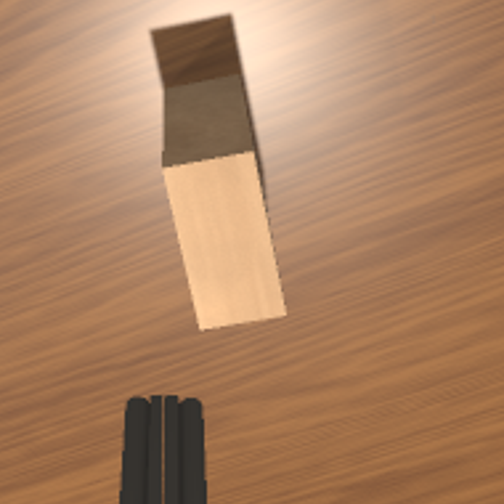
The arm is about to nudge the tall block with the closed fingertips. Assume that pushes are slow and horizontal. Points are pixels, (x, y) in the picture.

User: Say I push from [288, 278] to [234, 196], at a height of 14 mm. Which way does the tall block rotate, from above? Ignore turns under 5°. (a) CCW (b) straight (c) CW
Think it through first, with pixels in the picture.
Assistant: In the picture, it goes mostly up.
The center of mass is at [220, 194]. Projected to the push's height, it's at [218, 169].
The push's line passes through the center of mass.
Pushing up, through the center of mass, slides it with almost no turn.
Answer: b
